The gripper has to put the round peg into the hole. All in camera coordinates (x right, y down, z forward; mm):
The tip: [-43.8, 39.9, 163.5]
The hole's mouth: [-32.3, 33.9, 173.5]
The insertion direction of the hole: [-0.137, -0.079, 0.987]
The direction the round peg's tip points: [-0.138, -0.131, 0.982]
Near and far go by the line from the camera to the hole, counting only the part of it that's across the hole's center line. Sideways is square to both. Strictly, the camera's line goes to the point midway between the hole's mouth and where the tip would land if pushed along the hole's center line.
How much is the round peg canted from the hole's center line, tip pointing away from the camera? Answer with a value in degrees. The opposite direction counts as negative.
-3
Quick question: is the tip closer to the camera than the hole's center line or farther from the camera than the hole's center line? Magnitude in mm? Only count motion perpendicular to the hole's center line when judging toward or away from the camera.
8.6 mm farther
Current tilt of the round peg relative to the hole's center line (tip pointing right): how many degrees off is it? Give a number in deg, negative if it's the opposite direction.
-1
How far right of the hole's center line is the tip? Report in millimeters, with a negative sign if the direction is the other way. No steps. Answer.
-10.7
